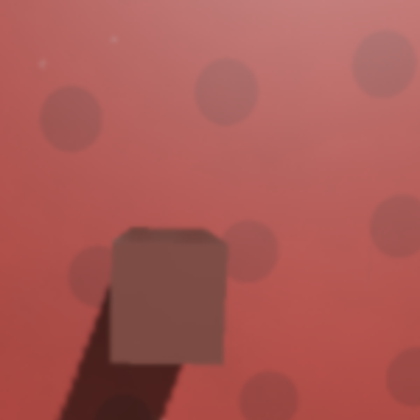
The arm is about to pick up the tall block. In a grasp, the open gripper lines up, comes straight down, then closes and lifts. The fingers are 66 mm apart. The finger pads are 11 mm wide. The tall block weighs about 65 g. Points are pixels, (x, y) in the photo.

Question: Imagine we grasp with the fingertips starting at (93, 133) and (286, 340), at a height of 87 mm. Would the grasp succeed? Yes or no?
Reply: No
